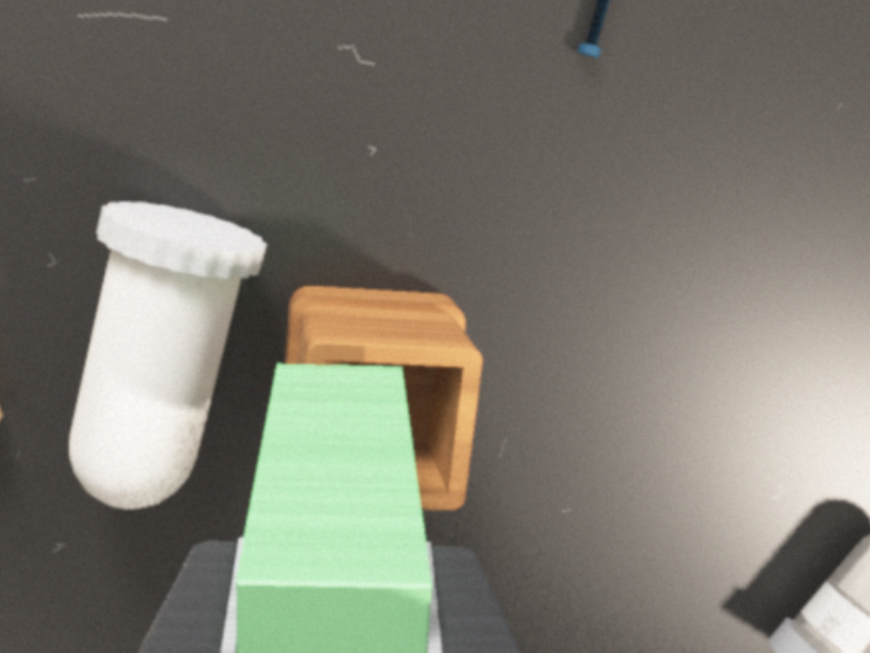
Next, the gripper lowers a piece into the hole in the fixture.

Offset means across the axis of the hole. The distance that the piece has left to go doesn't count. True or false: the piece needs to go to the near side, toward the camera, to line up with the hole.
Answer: False

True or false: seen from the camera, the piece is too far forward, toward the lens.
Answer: True

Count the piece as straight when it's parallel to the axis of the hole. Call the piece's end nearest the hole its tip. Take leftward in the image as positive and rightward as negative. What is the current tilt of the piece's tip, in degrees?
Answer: -6°

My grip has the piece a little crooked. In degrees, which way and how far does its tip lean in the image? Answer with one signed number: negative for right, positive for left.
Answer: -6°

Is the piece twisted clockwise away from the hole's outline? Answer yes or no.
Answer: No

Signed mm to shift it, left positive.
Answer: -9 mm
